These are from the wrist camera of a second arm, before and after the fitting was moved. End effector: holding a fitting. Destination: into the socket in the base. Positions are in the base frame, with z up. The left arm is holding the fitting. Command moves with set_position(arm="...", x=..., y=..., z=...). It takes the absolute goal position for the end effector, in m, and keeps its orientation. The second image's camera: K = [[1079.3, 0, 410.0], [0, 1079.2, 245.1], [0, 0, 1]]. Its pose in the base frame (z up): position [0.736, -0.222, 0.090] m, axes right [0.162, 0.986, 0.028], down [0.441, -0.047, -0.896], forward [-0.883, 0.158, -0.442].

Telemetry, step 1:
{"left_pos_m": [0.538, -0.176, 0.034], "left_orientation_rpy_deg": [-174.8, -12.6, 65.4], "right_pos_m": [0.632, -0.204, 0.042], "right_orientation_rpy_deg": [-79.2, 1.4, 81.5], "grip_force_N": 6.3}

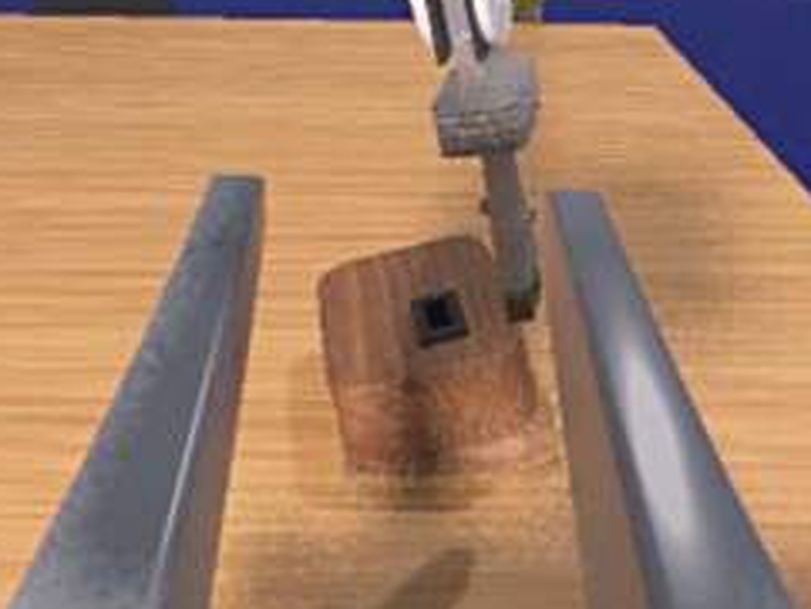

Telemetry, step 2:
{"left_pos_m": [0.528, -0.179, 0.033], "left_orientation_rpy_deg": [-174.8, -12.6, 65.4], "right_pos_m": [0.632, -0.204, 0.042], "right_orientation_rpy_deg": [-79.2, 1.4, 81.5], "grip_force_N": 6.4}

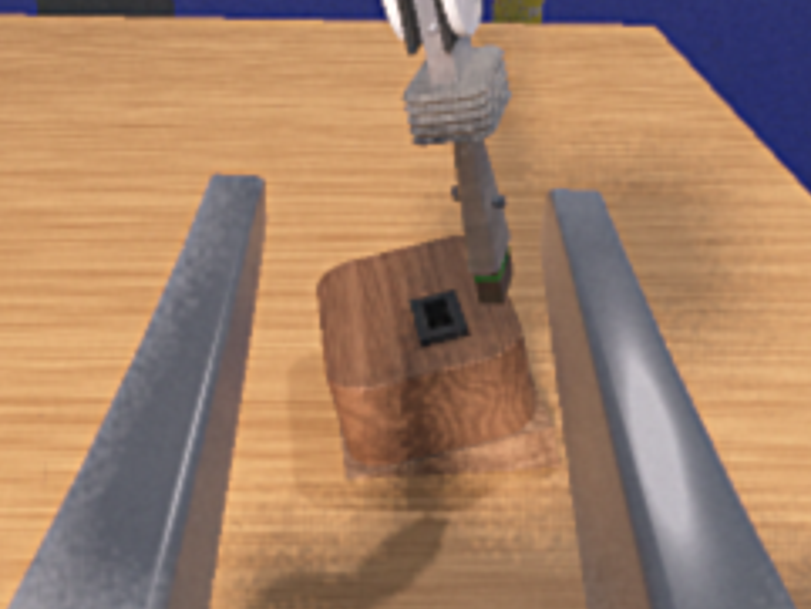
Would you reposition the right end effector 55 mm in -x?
set_position(arm="right", x=0.577, y=-0.204, z=0.042)
